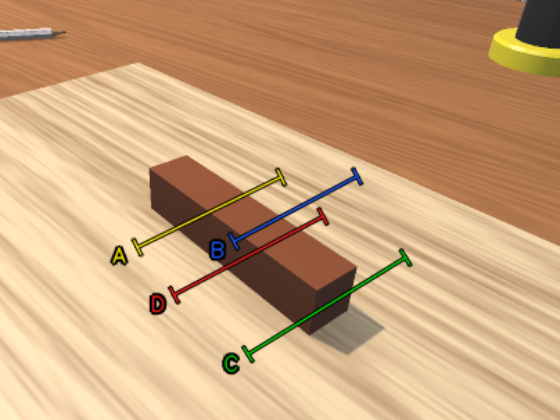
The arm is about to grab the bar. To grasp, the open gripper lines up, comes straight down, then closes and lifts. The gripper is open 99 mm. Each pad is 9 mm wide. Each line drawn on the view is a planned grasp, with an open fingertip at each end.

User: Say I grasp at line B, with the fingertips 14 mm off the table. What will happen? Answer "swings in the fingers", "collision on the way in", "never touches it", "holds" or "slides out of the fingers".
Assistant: collision on the way in
